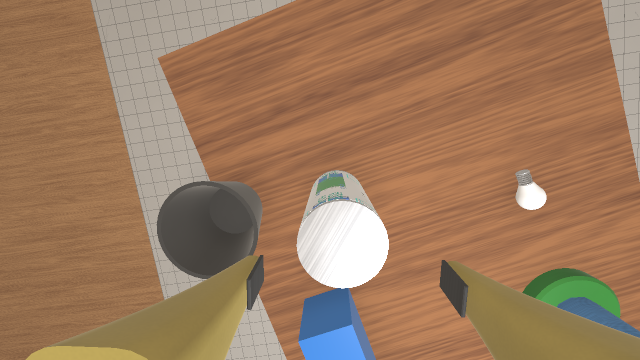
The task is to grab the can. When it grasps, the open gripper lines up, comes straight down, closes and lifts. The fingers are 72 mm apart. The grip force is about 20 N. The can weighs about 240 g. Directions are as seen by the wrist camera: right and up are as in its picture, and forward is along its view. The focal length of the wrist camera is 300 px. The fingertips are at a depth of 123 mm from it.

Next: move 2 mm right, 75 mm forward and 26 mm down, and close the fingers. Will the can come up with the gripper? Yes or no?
No

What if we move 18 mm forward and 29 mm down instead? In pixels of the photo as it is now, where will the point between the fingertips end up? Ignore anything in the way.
(347, 319)

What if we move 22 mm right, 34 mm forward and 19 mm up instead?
(385, 213)

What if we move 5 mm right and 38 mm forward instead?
(353, 249)

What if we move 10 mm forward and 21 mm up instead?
(348, 216)

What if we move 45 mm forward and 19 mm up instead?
(342, 212)

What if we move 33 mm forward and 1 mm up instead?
(344, 248)

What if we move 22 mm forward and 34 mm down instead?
(346, 327)
